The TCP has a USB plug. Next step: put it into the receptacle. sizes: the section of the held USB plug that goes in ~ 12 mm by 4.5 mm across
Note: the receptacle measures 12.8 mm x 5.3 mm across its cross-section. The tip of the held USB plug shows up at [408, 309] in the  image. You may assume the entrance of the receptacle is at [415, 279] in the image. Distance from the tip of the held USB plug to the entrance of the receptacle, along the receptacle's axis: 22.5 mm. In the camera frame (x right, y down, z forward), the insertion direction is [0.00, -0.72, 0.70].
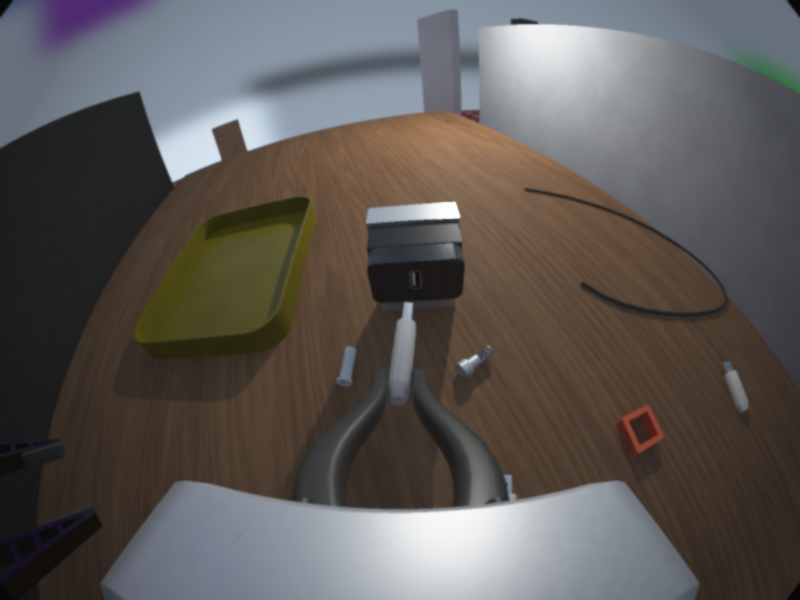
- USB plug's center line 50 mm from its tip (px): [397, 398]
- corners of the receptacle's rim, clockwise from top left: [410, 271], [419, 271], [420, 287], [411, 288]
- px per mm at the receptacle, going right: 1.7
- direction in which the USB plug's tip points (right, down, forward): [0.11, -0.75, 0.65]
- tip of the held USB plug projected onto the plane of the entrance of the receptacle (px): [407, 281]
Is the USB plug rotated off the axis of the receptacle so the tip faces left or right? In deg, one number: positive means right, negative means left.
7
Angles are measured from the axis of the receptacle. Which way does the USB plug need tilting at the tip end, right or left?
Left
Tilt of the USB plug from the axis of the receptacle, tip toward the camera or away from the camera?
toward
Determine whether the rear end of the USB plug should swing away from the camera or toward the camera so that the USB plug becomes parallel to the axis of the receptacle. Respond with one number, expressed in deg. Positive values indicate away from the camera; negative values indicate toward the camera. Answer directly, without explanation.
-3
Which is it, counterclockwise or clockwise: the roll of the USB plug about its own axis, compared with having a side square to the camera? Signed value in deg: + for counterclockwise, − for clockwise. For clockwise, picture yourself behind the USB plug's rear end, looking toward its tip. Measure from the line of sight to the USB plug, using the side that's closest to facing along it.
5
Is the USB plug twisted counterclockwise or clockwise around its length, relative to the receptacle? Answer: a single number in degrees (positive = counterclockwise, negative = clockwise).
-3
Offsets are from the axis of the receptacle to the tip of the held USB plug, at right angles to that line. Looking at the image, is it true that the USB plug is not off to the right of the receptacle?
Yes
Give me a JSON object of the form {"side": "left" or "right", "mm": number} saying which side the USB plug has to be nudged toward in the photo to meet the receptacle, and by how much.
{"side": "right", "mm": 4.4}
